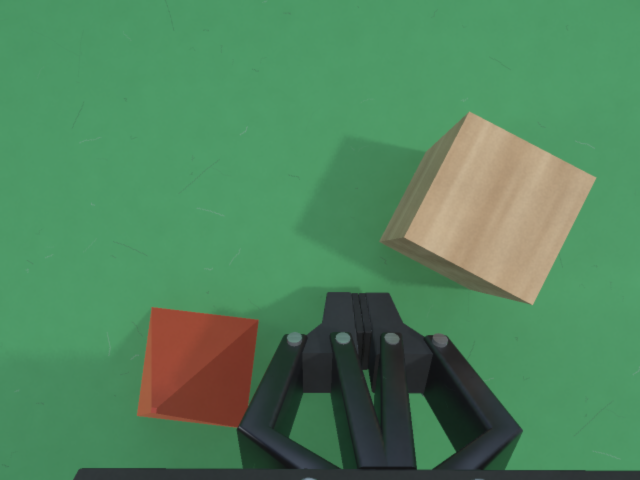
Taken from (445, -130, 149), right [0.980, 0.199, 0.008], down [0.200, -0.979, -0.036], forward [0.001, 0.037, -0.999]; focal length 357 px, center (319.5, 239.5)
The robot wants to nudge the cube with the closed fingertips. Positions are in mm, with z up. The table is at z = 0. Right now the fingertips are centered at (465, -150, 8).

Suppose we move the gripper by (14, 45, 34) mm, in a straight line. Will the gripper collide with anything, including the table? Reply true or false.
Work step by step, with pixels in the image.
Path of the gripper's tip: (356, 311) to (442, 192)
Height above the table: 8 mm to 42 mm
After 22 mm, a finger hits the cube at (420, 252).
Answer: true

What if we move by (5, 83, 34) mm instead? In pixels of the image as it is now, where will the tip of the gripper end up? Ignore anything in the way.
(439, 64)

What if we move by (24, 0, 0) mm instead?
(416, 323)
